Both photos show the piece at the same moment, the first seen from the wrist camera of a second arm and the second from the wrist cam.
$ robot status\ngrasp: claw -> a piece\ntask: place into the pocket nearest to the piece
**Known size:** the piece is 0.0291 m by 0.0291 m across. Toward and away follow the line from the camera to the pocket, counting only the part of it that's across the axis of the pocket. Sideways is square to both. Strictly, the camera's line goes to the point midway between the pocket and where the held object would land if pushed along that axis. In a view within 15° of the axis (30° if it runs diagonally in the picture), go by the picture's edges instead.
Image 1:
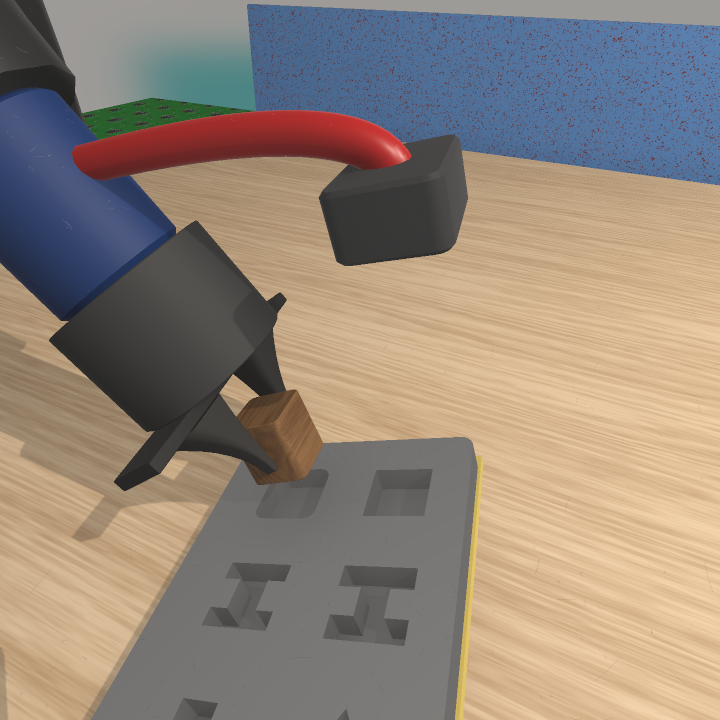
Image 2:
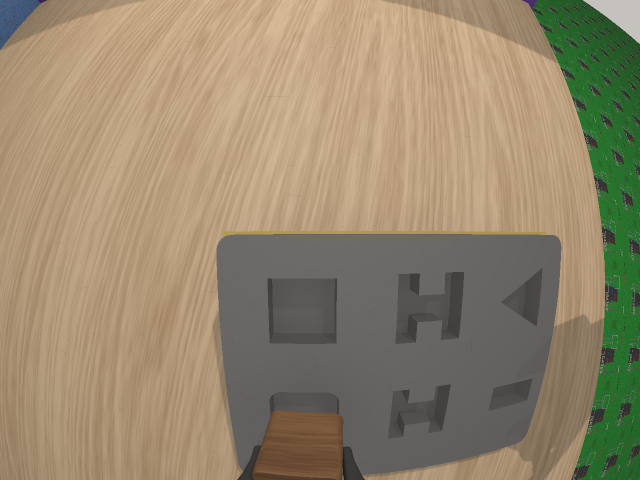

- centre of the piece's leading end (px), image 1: (290, 463)
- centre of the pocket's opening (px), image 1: (292, 492)
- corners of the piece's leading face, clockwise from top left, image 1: (278, 449), (324, 442), (305, 479), (255, 485)
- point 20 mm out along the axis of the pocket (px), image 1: (279, 465)
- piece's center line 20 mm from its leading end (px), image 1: (273, 431)
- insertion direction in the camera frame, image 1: [0.27, 0.82, 0.50]
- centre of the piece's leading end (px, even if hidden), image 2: (307, 435)
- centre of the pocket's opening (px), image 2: (304, 420)
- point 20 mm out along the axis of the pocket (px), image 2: (303, 445)
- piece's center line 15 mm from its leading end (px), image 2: (303, 461)
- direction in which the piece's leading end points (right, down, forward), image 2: [0.07, -0.16, 0.99]
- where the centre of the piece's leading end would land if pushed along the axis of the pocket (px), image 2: (308, 407)
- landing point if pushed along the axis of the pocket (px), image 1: (305, 495)
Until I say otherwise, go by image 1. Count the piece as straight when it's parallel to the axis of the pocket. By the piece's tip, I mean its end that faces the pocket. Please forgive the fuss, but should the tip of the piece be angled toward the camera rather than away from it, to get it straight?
No
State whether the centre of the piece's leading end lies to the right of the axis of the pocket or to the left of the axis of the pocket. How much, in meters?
0.005 m right
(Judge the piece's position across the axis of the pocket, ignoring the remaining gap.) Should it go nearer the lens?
No
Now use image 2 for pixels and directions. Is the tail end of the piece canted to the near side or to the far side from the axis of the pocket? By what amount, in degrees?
7° to the far side
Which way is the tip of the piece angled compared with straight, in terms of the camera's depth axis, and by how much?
Toward the camera, 7°
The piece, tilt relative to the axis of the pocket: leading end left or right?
right
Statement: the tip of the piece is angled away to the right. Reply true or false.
true
